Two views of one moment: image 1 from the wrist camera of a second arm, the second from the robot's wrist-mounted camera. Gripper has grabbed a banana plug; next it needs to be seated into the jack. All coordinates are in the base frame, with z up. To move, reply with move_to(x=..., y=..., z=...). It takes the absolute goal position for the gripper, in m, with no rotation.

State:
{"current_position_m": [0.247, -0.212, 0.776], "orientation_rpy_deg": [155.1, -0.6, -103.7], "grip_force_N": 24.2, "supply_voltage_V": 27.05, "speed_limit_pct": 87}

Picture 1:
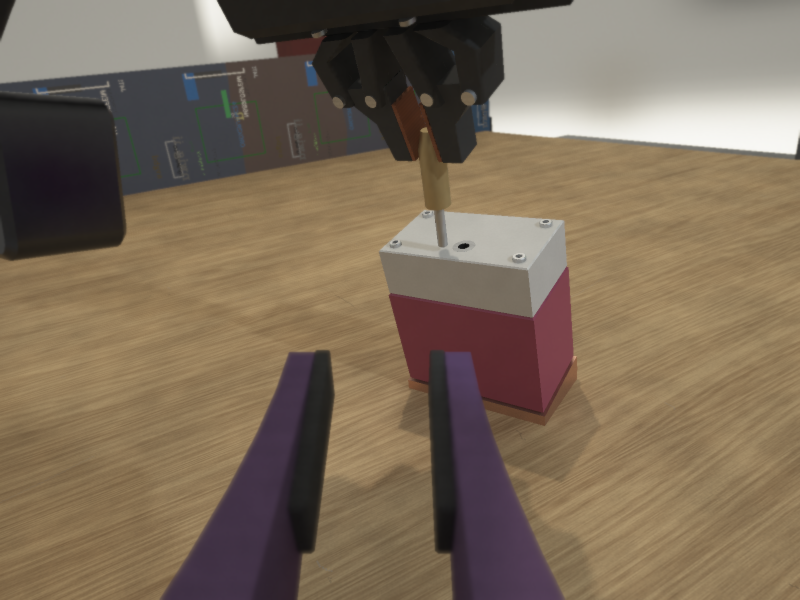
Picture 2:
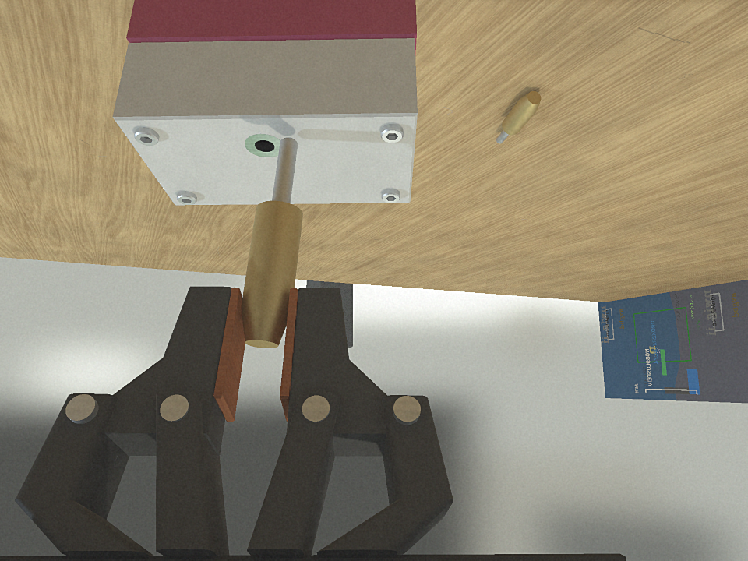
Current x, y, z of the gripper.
[0.247, -0.212, 0.776]
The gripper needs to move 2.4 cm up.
move_to(x=0.247, y=-0.212, z=0.800)
